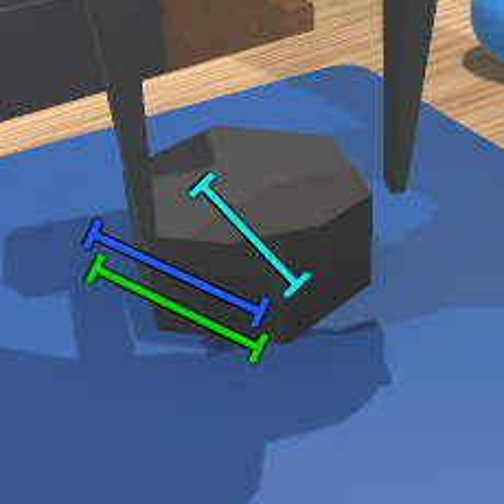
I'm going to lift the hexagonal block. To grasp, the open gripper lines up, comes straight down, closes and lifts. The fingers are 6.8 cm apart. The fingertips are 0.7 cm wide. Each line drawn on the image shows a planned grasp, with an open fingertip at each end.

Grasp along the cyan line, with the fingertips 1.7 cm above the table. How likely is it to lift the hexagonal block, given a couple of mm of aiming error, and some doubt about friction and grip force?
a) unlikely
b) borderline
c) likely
a
